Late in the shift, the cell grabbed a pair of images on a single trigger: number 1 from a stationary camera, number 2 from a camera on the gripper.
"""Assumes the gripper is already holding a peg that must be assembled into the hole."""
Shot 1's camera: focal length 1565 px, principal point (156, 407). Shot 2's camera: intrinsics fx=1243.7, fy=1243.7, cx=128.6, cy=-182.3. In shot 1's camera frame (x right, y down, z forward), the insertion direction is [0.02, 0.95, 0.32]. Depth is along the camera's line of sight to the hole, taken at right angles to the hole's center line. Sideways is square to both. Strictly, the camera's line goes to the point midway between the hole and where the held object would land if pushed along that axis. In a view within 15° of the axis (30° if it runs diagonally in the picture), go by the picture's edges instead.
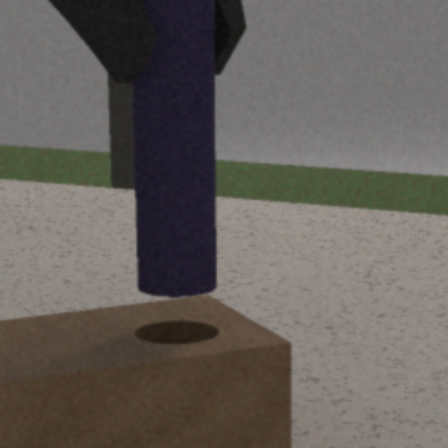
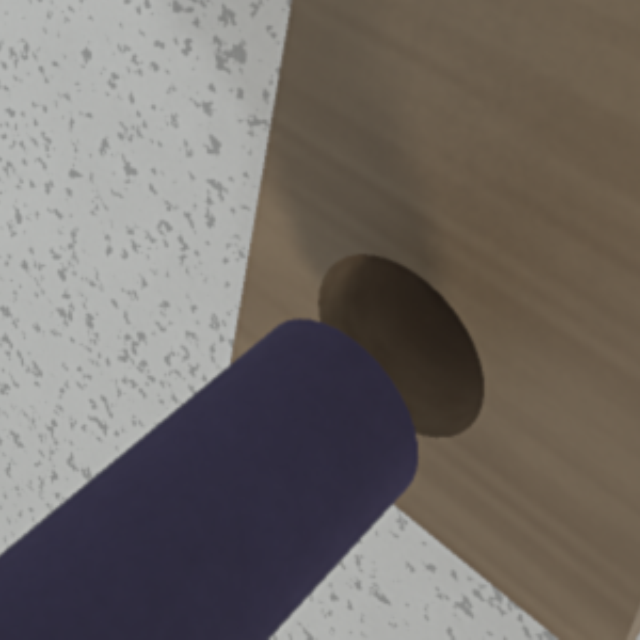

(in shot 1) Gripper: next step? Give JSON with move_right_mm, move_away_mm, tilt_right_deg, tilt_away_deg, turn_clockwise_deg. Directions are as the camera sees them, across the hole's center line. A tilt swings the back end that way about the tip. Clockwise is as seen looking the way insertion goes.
{"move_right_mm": -0.3, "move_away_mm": -0.3, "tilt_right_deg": 0, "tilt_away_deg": 0, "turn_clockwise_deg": 0}
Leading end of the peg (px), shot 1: (177, 287)
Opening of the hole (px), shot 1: (176, 332)
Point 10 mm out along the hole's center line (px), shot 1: (175, 274)
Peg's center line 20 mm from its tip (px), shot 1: (175, 168)
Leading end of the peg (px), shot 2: (336, 408)
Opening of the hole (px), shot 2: (396, 345)
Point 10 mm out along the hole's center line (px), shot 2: (316, 421)
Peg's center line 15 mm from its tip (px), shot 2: (194, 542)
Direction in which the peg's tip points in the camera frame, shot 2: [0.70, -0.24, 0.67]
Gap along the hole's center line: 7.8 mm
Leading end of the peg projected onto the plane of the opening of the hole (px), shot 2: (397, 350)
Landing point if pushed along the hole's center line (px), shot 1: (178, 331)
